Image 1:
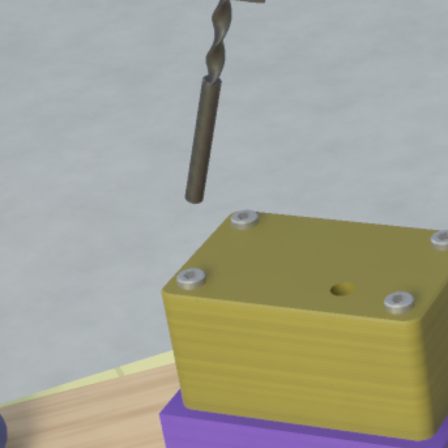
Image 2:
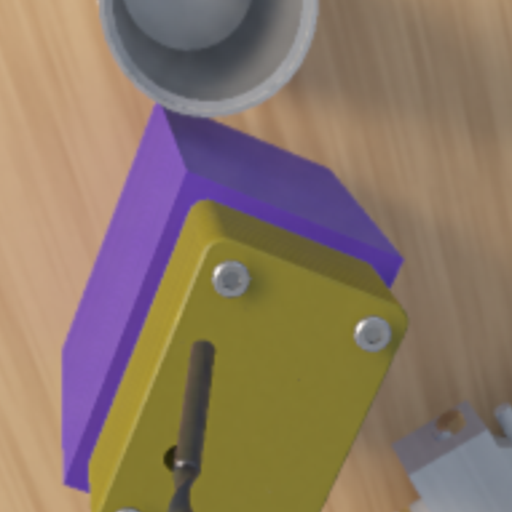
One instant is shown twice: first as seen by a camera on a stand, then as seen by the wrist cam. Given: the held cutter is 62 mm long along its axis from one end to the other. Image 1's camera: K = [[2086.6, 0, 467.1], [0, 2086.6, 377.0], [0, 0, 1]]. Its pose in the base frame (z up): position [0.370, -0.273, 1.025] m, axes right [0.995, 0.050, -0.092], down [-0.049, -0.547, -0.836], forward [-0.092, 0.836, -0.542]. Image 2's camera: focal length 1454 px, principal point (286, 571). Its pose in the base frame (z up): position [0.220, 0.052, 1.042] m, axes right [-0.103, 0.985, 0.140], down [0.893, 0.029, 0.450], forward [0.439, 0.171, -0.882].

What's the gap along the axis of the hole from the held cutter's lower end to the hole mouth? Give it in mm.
21.5 mm
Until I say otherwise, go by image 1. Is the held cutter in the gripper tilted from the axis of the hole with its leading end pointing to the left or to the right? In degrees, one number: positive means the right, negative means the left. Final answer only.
-15
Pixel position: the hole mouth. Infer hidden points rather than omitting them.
(342, 289)
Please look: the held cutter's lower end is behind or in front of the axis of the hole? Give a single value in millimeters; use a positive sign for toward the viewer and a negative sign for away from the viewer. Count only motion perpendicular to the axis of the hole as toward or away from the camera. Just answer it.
-5.5
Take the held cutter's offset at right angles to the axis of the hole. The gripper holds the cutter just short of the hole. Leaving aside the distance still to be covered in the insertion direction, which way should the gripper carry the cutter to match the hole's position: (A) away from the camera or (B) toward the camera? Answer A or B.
B
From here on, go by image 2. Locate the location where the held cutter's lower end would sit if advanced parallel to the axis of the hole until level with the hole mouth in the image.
(191, 305)
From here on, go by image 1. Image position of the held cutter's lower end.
(193, 199)
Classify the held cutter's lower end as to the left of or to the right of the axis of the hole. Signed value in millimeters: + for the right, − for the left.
-25.4
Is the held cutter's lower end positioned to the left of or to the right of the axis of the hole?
Left
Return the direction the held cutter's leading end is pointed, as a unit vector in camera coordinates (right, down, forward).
[-0.21, 0.73, 0.65]
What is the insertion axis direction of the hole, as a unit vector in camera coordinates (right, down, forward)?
[0.09, 0.84, 0.54]
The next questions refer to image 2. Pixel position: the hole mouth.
(178, 459)
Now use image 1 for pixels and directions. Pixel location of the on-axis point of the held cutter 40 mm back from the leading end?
(220, 23)
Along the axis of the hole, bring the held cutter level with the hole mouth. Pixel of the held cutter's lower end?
(211, 296)
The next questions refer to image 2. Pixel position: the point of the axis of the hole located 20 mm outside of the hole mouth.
(188, 509)
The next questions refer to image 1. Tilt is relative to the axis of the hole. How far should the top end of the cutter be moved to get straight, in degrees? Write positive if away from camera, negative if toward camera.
+12°
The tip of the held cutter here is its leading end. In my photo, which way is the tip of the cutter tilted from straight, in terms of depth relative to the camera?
Away from the camera
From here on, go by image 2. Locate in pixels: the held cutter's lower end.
(203, 348)
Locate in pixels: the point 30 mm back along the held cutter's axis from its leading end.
(185, 482)
